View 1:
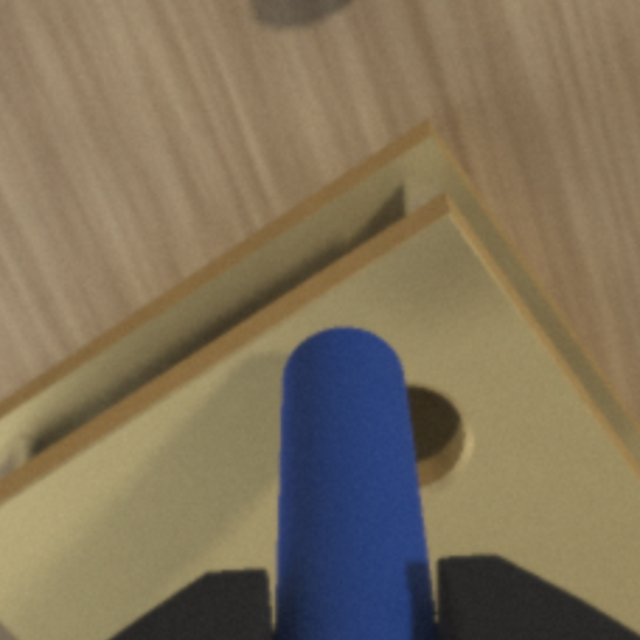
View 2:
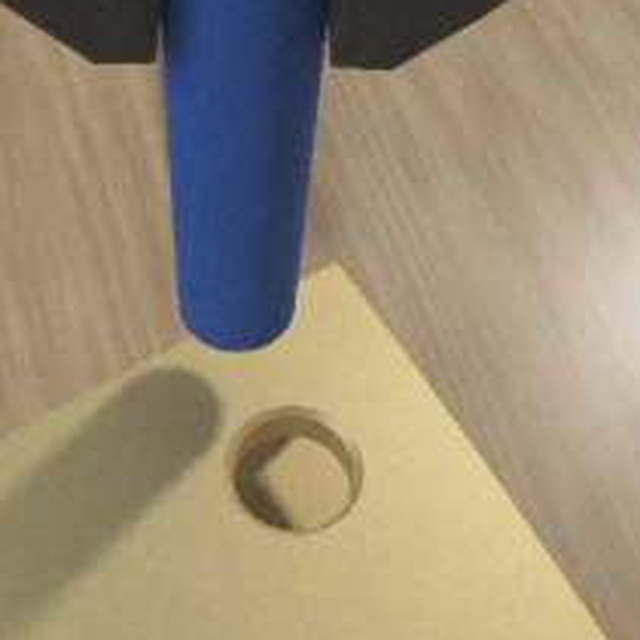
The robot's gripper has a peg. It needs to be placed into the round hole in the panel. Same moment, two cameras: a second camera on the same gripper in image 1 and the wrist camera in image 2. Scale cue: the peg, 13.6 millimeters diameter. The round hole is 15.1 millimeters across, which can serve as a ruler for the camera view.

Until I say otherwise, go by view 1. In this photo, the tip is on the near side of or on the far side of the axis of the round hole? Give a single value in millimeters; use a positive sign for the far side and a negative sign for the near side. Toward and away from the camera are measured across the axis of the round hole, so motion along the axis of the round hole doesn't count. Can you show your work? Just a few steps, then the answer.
View 1: tip at [343, 376], round hole at [406, 442]
View 2: tip at [236, 308], round hole at [293, 469]
Let g be the gap along the axis, d the offset away from view 1's camera, and s the offset to the right in view 1
s ≈ -6.6 mm
In view 1 it looks -8.3 mm out along the axis: 0.51 g + 0.86 d + 0.03 s = -8.3
In view 2 it looks 17.6 mm out along the axis: 0.38 g - 0.91 d + 0.18 s = 17.6
Solving: g = 11.1 mm, d = -16.0 mm
Answer: -16.0

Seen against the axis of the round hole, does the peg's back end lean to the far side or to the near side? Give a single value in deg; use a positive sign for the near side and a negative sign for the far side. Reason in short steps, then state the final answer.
If it were straight, the peg would be seen about 28° from end-on
It's seen about 27° from end-on
Its back end leans 28 - 27 = 1° to the near side, so its tip points to the far side
Answer: 1

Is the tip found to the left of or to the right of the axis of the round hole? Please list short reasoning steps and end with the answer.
Tip at [343, 376], round hole at [406, 442]
Gap along the axis ≈ 11.2 mm
Pushed straight in, it lands at [341, 332]
Its miss has a component of 54.6 px left
Scale that way ≈ 8.23 px/mm
Offset = 54.6 / 8.23 = 6.6 mm
Answer: left
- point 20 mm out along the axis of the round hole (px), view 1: [417, 532]
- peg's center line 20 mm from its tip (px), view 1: [347, 466]
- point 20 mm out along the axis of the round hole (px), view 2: [305, 397]
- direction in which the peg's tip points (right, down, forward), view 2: [-0.01, 0.28, 0.96]
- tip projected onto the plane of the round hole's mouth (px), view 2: [235, 352]

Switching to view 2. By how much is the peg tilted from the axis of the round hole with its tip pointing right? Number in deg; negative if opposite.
0
